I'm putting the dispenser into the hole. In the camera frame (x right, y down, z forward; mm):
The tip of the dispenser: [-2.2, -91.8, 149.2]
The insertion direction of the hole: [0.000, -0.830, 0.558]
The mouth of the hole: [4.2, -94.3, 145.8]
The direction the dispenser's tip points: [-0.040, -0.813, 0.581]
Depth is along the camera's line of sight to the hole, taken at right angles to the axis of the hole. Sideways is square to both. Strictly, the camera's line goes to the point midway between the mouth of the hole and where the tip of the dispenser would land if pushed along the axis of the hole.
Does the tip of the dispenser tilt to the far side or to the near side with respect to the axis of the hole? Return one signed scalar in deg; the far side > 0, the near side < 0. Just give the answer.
2

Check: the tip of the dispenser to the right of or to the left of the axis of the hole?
left

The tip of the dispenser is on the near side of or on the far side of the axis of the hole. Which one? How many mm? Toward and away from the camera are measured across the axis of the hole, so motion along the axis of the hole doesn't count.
4 mm to the far side

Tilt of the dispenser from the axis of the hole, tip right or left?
left
